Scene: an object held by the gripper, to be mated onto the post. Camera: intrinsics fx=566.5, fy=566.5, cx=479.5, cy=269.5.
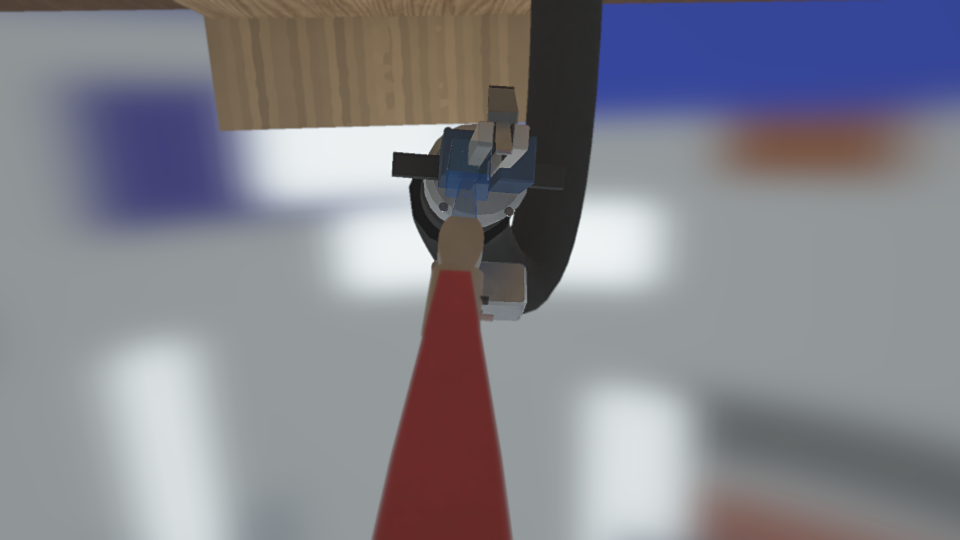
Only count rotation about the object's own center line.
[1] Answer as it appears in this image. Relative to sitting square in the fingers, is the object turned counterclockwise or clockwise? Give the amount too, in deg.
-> Clockwise, 2 degrees
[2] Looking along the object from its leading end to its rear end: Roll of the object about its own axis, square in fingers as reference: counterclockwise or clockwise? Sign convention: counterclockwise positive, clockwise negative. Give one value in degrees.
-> 2
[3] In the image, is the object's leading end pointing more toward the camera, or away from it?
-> Away
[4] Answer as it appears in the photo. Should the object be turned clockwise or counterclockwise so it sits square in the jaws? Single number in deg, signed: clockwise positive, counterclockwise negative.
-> -2
